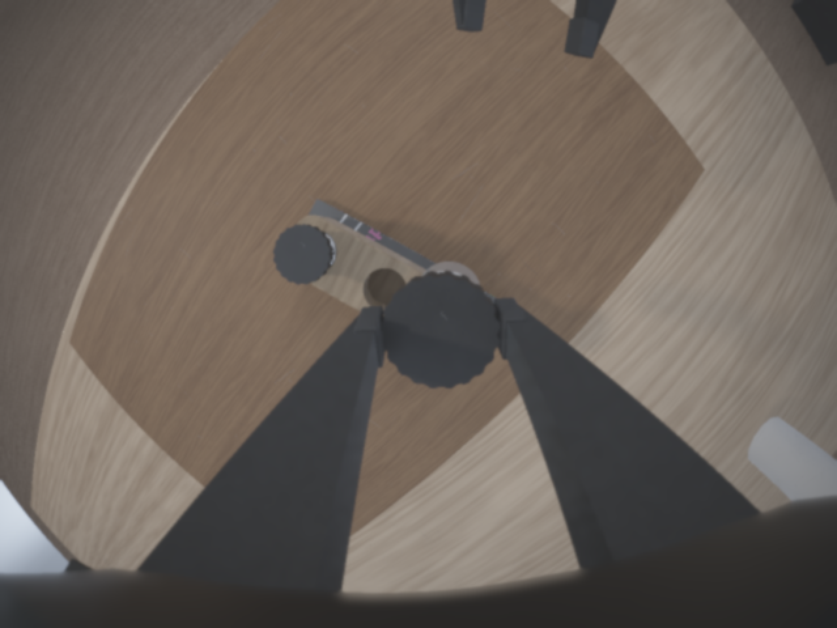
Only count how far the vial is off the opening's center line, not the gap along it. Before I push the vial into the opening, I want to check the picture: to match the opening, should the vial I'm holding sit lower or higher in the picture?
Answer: lower
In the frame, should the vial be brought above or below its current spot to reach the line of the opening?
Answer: Below
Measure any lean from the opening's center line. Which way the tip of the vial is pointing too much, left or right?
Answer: It points too much to the right.
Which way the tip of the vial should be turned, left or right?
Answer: It should be turned to the left.
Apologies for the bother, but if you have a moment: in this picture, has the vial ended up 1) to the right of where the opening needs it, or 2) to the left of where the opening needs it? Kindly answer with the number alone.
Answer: 1
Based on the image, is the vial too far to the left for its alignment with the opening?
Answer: No
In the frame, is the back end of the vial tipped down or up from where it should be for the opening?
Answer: down
